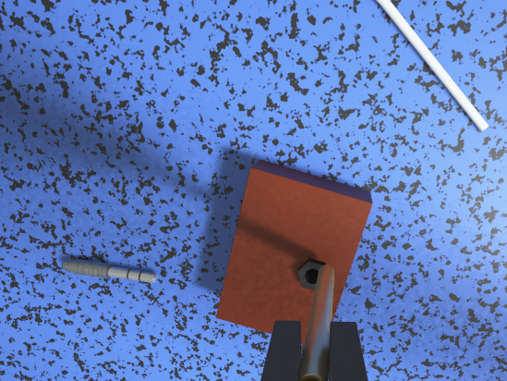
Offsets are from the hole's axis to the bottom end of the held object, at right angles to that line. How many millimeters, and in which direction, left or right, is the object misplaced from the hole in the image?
7 mm, right

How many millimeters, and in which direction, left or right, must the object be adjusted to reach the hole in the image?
7 mm, left

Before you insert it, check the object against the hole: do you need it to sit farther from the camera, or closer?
Farther

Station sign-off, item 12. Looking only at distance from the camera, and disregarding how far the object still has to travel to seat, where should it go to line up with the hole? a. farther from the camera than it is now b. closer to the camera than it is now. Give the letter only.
a

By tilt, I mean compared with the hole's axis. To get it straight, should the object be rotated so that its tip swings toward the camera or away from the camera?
Toward the camera
